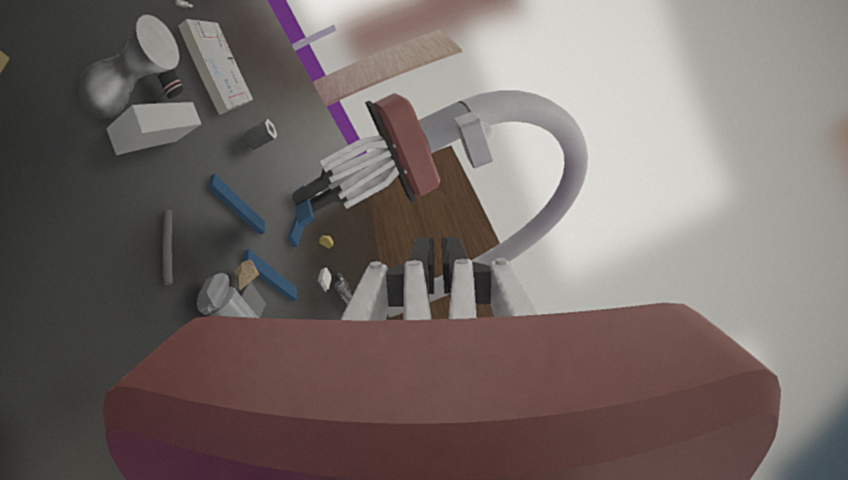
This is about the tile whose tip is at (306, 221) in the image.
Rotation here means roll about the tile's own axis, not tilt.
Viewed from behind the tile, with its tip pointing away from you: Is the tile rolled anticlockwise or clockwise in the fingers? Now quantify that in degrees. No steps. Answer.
Clockwise, 5 degrees
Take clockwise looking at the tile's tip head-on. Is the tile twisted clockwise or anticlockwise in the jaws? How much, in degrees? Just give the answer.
Anticlockwise, 5 degrees
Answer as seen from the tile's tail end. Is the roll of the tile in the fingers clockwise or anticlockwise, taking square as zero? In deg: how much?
Clockwise, 5 degrees
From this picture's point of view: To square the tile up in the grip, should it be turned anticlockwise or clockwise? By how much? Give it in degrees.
Clockwise, 5 degrees
